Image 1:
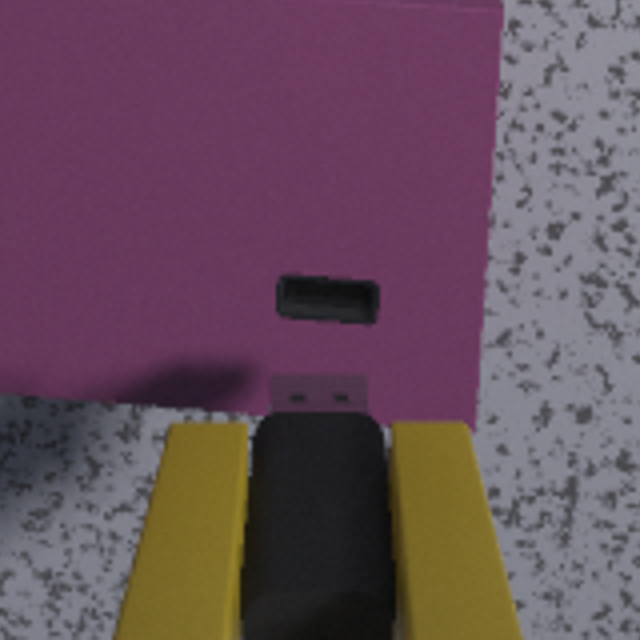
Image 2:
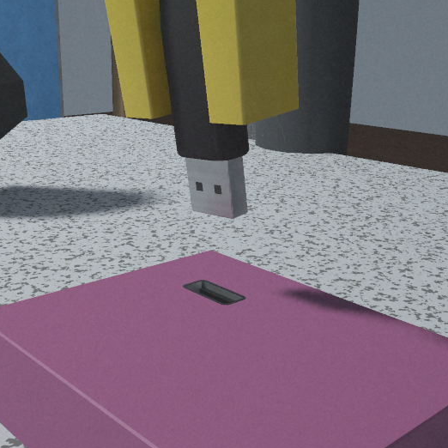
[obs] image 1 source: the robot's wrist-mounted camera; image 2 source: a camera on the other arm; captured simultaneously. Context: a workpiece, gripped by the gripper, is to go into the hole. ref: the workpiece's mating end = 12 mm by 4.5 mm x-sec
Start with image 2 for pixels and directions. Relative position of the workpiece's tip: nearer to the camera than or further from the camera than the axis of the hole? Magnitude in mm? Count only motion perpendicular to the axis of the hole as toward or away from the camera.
0.8 mm further

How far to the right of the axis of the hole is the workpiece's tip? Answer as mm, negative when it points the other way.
0.8

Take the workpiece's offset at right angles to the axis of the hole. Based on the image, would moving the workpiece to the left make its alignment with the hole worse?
No

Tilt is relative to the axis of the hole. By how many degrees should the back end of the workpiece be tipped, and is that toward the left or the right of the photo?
8°, toward the right.

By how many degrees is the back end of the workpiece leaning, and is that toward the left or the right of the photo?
8°, toward the left.

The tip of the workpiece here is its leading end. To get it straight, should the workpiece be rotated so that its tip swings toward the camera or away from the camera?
Toward the camera

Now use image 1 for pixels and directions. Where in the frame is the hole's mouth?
(327,299)

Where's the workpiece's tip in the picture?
(319,390)

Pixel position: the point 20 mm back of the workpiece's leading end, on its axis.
(318,489)

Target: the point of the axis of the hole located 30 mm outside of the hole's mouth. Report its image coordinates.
(311,453)

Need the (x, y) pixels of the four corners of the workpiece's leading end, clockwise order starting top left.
(271,371), (367,372), (367,408), (271,407)

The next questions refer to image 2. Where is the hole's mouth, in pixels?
(213,292)

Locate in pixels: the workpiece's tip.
(219,212)

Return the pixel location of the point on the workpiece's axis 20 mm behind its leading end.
(208,113)

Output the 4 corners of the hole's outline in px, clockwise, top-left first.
(184,286), (203,280), (243,298), (225,304)

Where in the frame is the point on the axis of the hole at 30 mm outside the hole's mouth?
(217,149)

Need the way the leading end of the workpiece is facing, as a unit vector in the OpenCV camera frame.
[0.11, 0.92, 0.37]

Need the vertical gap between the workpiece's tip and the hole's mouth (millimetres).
17.2

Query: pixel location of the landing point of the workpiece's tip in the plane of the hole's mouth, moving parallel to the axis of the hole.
(217,290)

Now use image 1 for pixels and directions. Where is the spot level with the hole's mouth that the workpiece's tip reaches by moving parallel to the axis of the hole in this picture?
(327,307)
